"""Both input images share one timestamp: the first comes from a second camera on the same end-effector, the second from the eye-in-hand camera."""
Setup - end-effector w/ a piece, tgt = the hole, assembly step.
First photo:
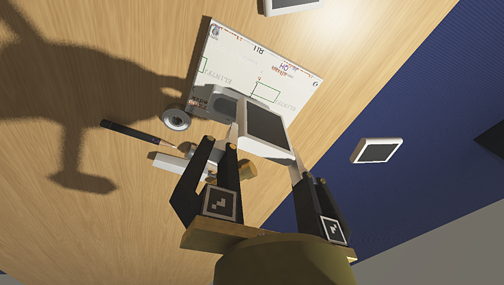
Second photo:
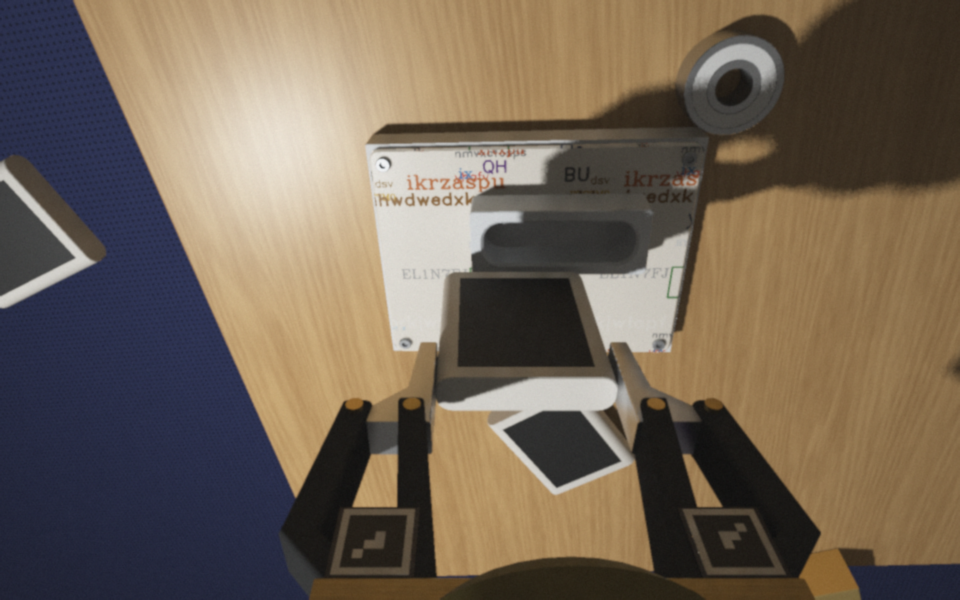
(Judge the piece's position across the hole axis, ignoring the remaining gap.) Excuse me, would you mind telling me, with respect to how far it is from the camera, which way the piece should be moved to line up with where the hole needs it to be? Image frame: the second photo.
Nearer the camera

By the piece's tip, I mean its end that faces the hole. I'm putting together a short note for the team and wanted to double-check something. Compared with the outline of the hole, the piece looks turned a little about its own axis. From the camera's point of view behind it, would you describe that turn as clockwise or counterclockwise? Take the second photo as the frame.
Clockwise

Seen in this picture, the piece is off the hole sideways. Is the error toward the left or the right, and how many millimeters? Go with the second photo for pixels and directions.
Toward the left, 18.8 mm

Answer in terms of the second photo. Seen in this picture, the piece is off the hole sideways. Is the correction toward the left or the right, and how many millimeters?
Toward the right, 18.8 mm

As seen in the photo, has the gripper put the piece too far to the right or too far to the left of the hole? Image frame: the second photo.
It has put it too far to the left.

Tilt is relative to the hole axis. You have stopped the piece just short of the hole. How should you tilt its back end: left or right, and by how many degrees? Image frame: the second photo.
Left, 4°

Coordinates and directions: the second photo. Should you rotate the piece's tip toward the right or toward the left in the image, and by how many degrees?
Toward the right, 4°
